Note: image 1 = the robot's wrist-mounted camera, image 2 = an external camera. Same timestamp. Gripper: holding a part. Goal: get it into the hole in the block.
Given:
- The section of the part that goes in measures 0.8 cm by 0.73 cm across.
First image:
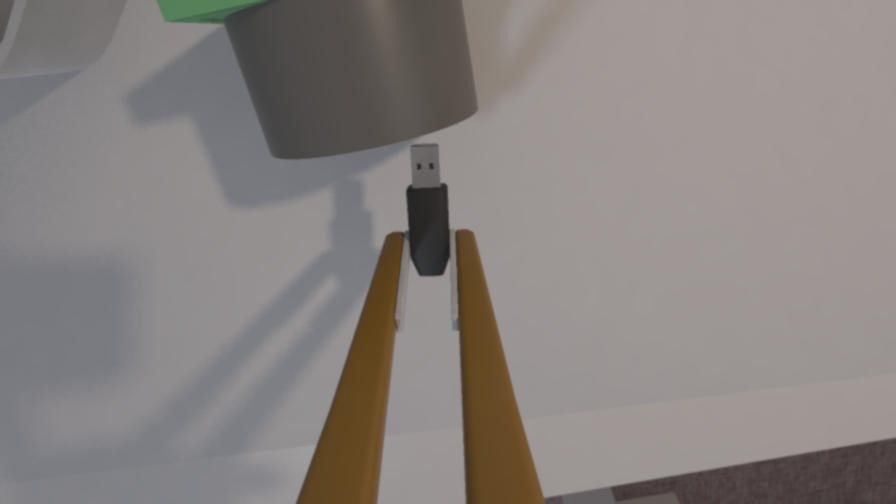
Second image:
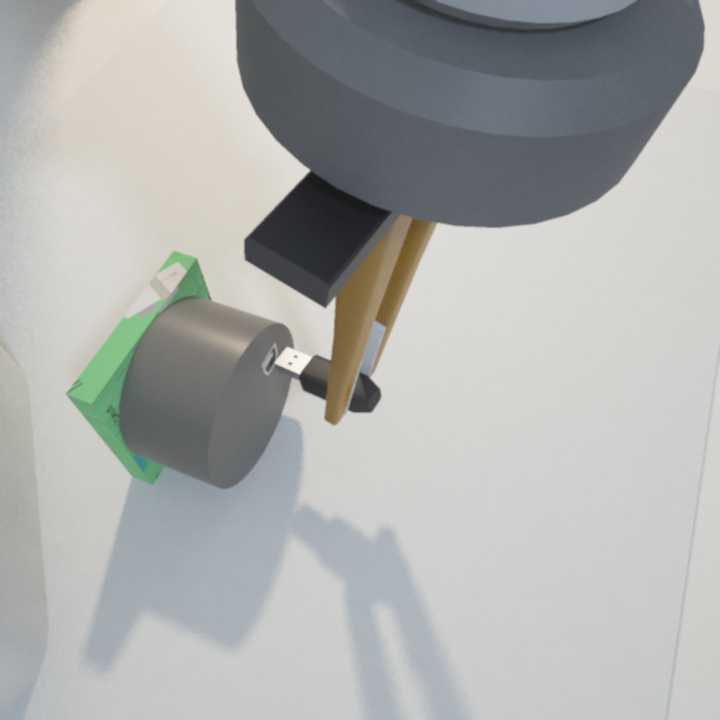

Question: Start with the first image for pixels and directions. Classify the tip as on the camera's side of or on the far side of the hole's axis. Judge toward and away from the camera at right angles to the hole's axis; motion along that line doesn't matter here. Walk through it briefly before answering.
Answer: The first image: tip at (424, 144), hole at (421, 123)
The second image: tip at (282, 361), hole at (270, 360)
Let g be the gap along the axis, d the offset away from the first image's camera, and s the offset to the right in the first image
s ≈ -0.4 mm
In the first image it looks 5.8 mm out along the axis: 0.99 g - 0.16 d = 5.8
In the second image it looks -1.3 mm across the axis (down is positive): 0.56 d - 0.83 s = -1.3
Solving: g = 5.4 mm, d = -2.9 mm
Final answer: Camera's side

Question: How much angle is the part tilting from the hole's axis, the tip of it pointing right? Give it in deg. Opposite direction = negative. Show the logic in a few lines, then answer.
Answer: Tip at (424, 144)
30 mm back along its center line: (430, 244)
If it were straight, that would be at (444, 238)
The difference has a component of 14.9 px left
At about 3.21 px/mm, that's 14.9 / 3.21 = 4.6 mm
Its rear end leans asin(4.6 / 30) = 9° that way, so its tip points right
Final answer: +9

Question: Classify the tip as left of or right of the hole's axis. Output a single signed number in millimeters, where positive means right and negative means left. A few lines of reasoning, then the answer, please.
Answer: Tip at (424, 144), hole at (421, 123)
Gap along the axis ≈ 5.4 mm
Pushed straight in, it lands at (420, 125)
Its miss has a component of 1.4 px left
Scale that way ≈ 3.51 px/mm
Offset = 1.4 / 3.51 = 0.4 mm
Final answer: -0.4

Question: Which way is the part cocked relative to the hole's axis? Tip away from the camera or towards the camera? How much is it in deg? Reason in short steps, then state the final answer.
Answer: Tip at (424, 144)
30 mm back along its center line: (430, 244)
If it were straight, that would be at (444, 238)
The difference has a component of 4.4 px towards the camera
At about 1.28 px/mm, that's 4.4 / 1.28 = 3.4 mm
Its rear end leans asin(3.4 / 30) = 7° that way, so its tip points away from the camera
Final answer: Away, 7°
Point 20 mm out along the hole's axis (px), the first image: (435, 189)
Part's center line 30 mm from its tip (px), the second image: (352, 390)
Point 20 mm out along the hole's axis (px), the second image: (319, 377)
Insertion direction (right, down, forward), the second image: [-0.92, -0.31, 0.24]
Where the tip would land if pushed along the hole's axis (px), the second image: (269, 356)
